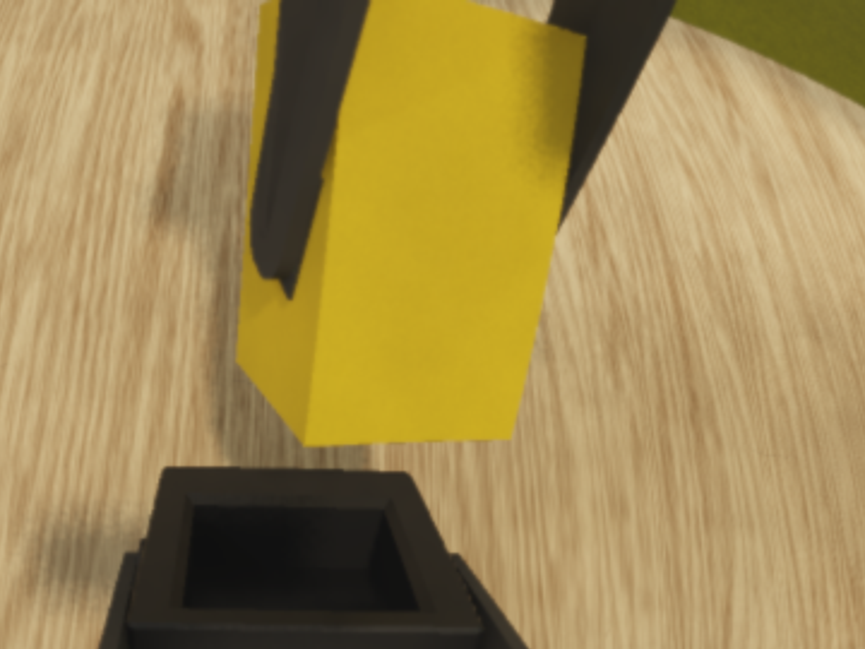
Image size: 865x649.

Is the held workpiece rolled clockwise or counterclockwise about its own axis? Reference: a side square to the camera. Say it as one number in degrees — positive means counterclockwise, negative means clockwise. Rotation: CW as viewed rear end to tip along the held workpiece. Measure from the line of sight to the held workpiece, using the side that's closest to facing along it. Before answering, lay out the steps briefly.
Across its tip, its midline runs from (265, 399) to (456, 396)
Square to the camera, that would run from (262, 380) to (470, 415)
So it's rolled about 28° counterclockwise
So: +28
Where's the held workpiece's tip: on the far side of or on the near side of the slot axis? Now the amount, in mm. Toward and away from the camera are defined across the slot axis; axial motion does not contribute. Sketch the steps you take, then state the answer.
Tip at (366, 396), slot at (296, 544)
Gap along the axis ≈ 28.1 mm
Pushed straight in, it lands at (355, 524)
Its miss has a component of 25.6 px to the far side
Scale that way ≈ 2.27 px/mm
Offset = 25.6 / 2.27 = 11.3 mm
So: 11.3 mm to the far side
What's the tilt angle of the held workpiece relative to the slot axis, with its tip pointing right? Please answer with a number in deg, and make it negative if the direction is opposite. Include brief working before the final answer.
Tip at (366, 396)
50 mm back along its center line: (400, 140)
If it were straight, that would be at (381, 138)
The difference has a component of 18.0 px right
At about 5.66 px/mm, that's 18.0 / 5.66 = 3.2 mm
Its rear end leans asin(3.2 / 50) = 4° that way, so its tip points left
So: -4
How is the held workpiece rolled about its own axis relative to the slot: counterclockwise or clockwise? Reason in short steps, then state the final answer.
Across its tip, its midline runs from (265, 399) to (456, 396)
Matched to the slot, that would run from (260, 387) to (466, 407)
So it's rolled about 16° counterclockwise
So: counterclockwise
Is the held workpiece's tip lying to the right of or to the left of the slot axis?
right
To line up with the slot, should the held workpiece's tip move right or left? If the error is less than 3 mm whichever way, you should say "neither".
left
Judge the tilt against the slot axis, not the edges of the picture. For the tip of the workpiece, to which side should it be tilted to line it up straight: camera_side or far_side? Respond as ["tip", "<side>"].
["tip", "camera_side"]
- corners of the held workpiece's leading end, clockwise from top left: (235, 362), (410, 361), (510, 440), (304, 447)
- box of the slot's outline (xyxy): [181, 497, 423, 606]
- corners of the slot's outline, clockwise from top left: (194, 497), (384, 501), (423, 606), (181, 602)
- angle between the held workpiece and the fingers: 22 degrees
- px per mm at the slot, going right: 5.0
